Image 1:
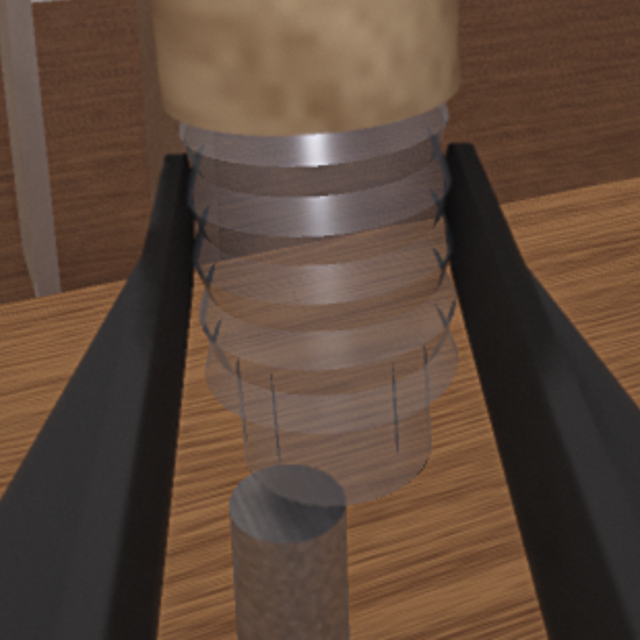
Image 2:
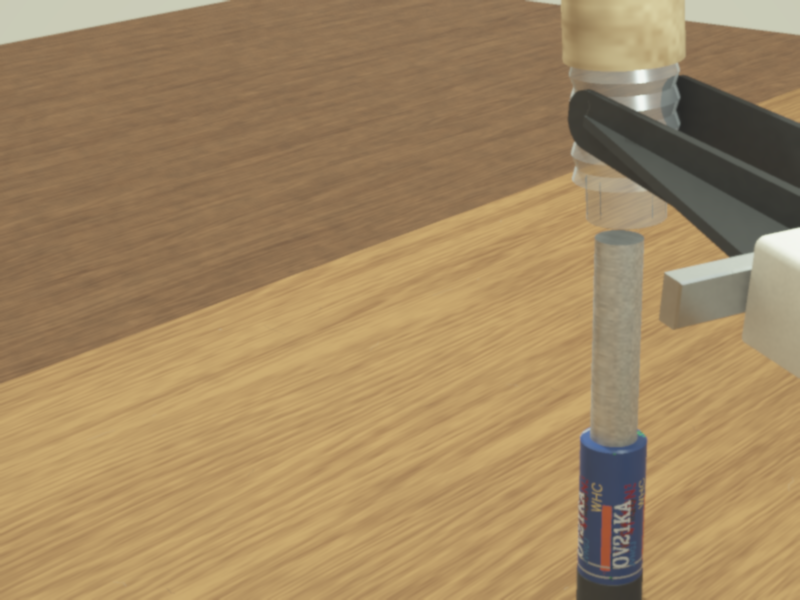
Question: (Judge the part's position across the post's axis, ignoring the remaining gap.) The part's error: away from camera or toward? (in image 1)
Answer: Away from the camera.

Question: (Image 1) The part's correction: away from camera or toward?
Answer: Toward the camera.

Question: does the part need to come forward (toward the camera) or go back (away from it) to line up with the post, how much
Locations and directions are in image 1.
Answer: forward, 5.5 mm

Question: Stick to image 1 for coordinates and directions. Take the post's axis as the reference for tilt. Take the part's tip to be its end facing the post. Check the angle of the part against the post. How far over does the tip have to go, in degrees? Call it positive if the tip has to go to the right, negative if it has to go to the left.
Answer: -2.3°

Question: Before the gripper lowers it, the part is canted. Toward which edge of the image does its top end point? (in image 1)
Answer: Left

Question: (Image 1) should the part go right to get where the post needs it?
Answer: no

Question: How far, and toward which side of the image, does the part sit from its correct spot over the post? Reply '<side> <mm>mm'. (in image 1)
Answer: right 6.1mm

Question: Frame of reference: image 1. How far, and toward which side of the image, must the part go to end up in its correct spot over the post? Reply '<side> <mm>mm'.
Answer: left 6.1mm
